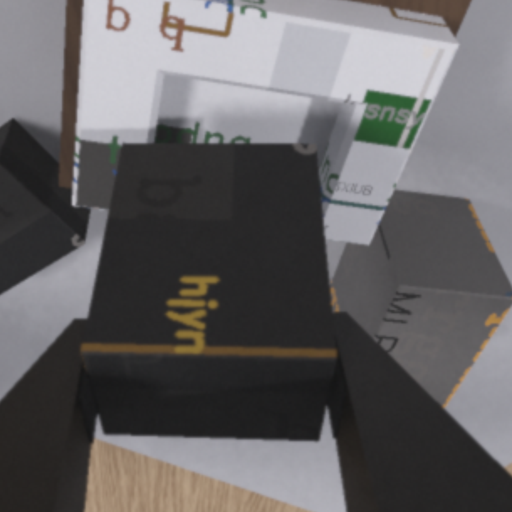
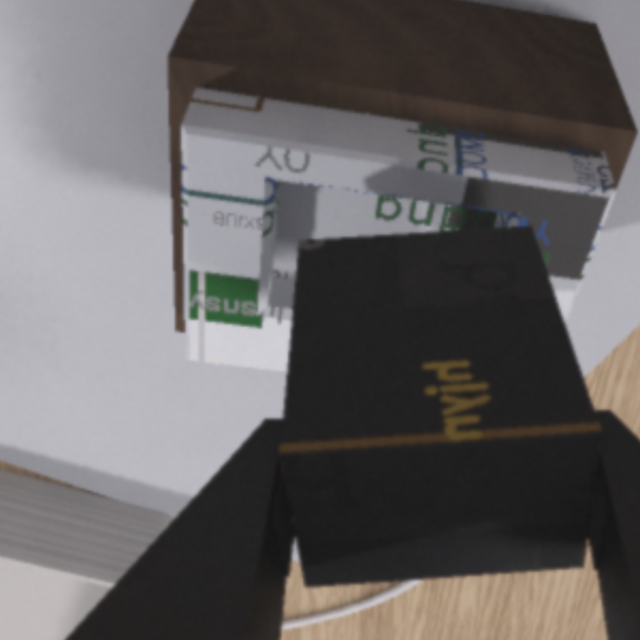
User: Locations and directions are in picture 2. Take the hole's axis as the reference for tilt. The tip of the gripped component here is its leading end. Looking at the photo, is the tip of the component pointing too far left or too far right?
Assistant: It's pointing too far left.
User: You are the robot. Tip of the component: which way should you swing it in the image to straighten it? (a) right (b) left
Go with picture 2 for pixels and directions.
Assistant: a
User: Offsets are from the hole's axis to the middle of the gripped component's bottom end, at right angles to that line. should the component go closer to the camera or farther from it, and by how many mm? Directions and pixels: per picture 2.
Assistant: farther from the camera, 2.5 mm
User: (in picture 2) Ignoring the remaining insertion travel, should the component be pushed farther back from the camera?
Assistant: Yes.
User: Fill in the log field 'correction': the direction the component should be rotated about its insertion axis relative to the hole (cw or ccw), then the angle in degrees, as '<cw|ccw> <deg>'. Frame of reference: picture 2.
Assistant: cw 12
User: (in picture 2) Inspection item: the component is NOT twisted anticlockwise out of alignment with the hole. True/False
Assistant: False
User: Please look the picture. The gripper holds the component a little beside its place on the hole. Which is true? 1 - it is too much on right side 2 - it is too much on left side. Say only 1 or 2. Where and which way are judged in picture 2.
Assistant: 1
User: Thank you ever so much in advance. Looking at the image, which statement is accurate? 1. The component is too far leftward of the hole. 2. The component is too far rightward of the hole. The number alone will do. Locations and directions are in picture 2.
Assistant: 2
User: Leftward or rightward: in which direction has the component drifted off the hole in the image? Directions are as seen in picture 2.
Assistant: Rightward
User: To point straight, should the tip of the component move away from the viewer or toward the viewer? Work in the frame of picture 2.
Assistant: toward
